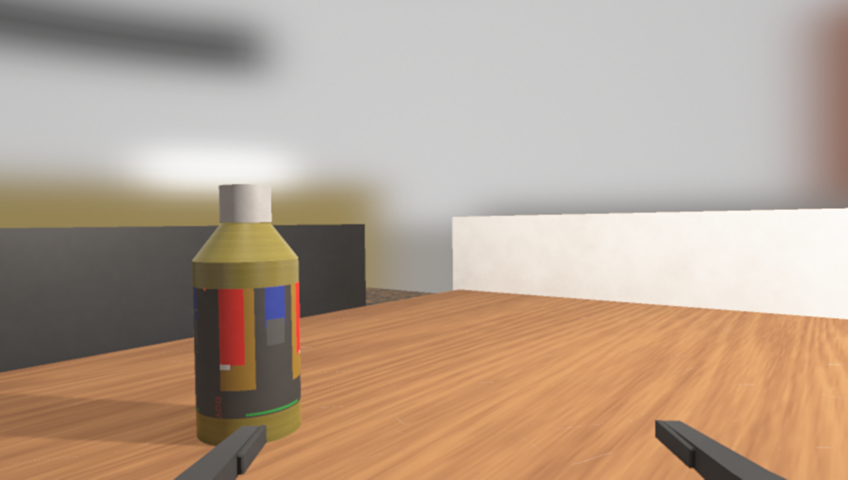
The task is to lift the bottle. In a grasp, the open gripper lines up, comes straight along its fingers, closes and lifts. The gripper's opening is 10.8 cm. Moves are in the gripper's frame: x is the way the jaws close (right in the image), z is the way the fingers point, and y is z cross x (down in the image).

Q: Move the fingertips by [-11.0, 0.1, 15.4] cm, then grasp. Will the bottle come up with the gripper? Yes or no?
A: Yes

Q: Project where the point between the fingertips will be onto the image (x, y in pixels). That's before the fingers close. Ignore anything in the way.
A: [245, 330]
